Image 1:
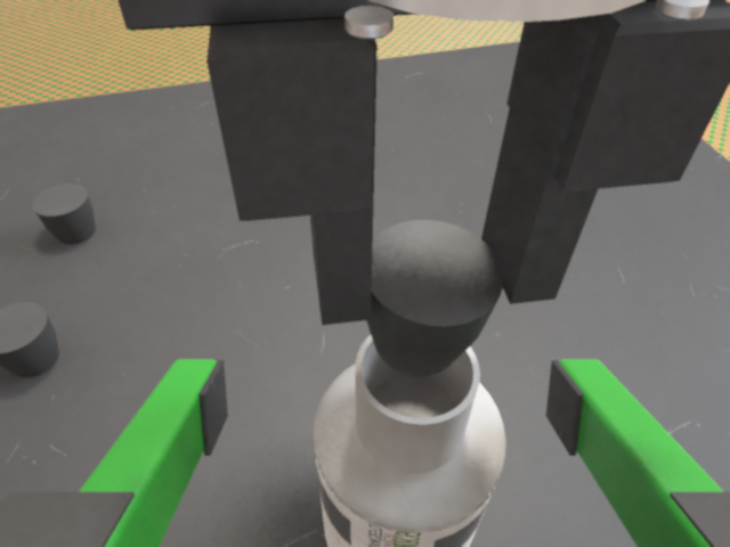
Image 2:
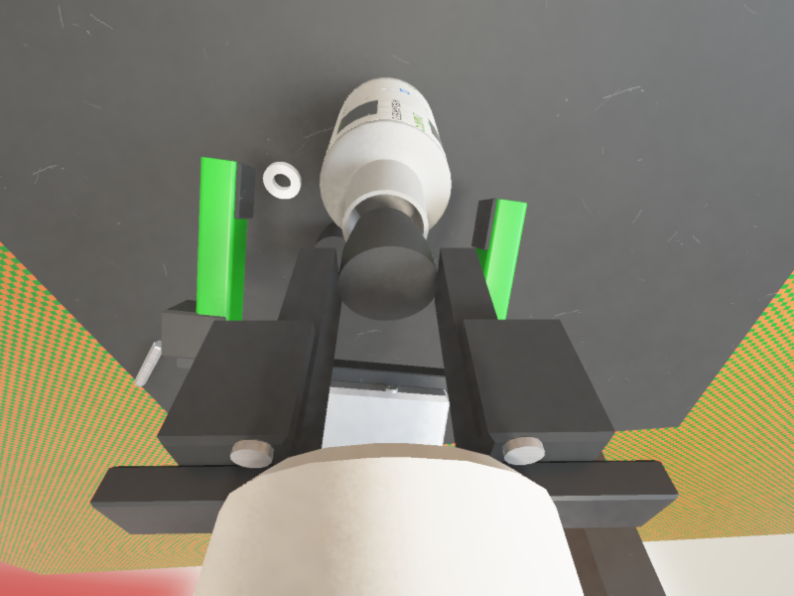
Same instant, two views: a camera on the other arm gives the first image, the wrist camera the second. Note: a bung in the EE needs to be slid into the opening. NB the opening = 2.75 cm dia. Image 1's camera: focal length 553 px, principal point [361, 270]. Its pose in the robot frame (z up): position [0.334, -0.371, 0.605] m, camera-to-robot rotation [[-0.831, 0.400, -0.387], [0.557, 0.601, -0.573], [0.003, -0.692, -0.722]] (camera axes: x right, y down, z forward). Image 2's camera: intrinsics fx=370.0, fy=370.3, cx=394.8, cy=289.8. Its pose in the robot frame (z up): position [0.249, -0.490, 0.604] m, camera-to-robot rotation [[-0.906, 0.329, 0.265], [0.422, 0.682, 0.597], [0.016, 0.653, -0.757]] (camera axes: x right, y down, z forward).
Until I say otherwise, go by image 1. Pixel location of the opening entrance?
[417, 367]
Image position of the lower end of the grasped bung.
[416, 337]
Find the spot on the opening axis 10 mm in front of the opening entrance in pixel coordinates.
[420, 343]
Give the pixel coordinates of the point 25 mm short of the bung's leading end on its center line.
[433, 269]
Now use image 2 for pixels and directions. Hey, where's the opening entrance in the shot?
[385, 230]
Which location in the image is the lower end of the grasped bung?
[384, 234]
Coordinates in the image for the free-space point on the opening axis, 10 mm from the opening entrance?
[385, 245]
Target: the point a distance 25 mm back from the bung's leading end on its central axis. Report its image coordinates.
[388, 286]
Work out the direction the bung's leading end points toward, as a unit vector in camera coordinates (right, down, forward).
[-0.07, -0.69, 0.72]
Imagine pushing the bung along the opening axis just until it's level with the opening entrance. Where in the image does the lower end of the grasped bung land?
[384, 222]
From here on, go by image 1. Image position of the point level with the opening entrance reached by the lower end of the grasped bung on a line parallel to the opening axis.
[414, 357]
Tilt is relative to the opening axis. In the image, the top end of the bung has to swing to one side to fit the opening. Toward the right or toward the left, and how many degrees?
Toward the left, 3.7°
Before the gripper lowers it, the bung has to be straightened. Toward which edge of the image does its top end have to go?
Left
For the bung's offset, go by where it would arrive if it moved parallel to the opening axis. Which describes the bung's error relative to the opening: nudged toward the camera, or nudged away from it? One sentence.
It's nudged away from the camera.
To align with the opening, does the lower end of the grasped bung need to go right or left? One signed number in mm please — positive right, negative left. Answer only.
1.1
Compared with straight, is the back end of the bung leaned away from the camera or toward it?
Toward the camera
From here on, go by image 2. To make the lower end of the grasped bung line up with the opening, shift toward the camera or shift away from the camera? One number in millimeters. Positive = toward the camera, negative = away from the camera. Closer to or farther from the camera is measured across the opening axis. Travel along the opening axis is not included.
-3.1
